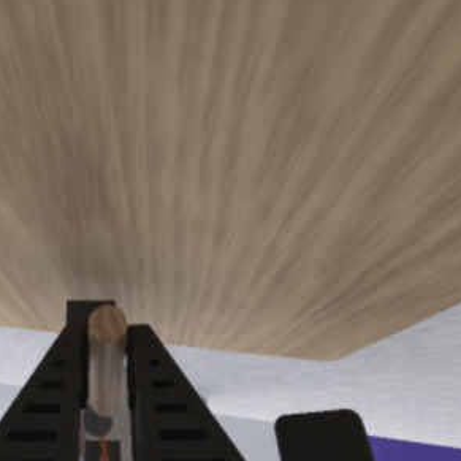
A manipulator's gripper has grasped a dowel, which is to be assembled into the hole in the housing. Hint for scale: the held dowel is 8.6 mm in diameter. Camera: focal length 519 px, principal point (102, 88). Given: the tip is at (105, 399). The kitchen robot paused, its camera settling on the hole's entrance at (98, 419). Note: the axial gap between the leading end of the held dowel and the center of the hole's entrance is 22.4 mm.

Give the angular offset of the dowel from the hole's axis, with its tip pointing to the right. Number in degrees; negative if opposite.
-1
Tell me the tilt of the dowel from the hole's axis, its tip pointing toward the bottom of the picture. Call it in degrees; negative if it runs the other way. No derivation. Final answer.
7
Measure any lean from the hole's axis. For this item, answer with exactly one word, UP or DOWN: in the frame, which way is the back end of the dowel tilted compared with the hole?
UP
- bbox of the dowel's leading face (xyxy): [90, 382, 121, 416]
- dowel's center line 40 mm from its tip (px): (107, 329)
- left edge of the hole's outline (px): (82, 419)
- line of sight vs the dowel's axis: 20°
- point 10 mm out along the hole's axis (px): (97, 410)
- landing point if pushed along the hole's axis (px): (106, 418)
